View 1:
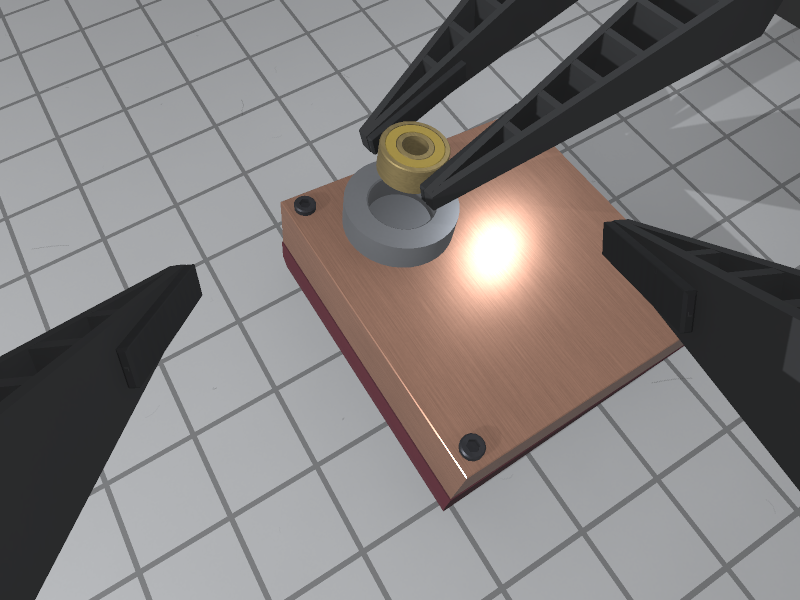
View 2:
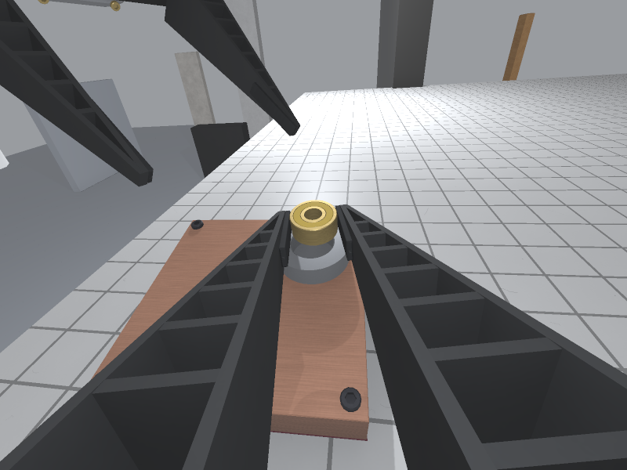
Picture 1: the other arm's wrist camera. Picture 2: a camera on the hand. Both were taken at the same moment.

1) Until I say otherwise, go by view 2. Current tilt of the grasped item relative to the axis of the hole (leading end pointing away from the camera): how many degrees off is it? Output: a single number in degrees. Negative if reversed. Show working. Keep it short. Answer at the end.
If it were straight, the grasped item would be seen about 49° from end-on
It's seen about 48° from end-on
Its tail end leans 49 - 48 = 1° towards the camera, so its leading end points away from the camera
=> 1
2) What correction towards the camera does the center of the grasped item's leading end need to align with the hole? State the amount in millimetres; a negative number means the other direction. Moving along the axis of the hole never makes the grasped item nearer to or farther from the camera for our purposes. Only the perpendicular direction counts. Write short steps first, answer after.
View 2: leading end at x=314, y=229, hole at x=311, y=241
View 1: leading end at x=410, y=167, hole at x=402, y=201
Let g be the gap along the axis, d the offset away from view 2's camera, and s the offset to the right in view 2
s ≈ 1.9 mm
In view 2 it looks 5.2 mm out along the axis: 0.73 g + 0.69 d - 0.01 s = 5.2
In view 1 it looks 9.6 mm out along the axis: 0.66 g - 0.58 d + 0.47 s = 9.6
Solving: g = 10.3 mm, d = -3.3 mm
=> -3.3
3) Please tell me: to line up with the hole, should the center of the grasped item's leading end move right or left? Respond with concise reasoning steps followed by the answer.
Leading end at x=314, y=229, hole at x=311, y=241
Gap along the axis ≈ 10.3 mm
Pushed straight in, it lands at x=316, y=246
Its miss has a component of 4.1 px right
Scale that way ≈ 2.2 px/mm
Offset = 4.1 / 2.2 = 1.9 mm
=> left
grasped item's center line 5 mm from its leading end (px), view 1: x=413, y=154
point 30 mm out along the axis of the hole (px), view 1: x=417, y=122
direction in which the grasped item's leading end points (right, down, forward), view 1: [-0.14, 0.53, 0.84]
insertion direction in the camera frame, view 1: [-0.12, 0.52, 0.85]
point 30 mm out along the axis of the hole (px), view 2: x=305, y=186
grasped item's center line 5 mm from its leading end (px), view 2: x=313, y=220
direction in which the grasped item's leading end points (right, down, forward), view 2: [0.08, 0.72, 0.69]
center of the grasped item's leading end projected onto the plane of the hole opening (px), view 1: x=405, y=192
